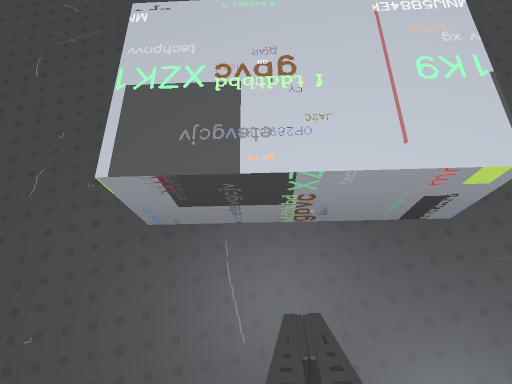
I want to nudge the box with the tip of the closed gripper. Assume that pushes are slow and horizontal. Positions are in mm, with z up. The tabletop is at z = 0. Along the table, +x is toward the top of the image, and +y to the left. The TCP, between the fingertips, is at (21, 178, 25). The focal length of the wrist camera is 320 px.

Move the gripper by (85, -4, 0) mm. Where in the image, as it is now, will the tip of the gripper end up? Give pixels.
(298, 116)

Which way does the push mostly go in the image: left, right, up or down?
up

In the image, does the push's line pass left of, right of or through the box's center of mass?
Through it

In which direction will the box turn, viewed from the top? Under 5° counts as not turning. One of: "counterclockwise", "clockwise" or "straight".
straight
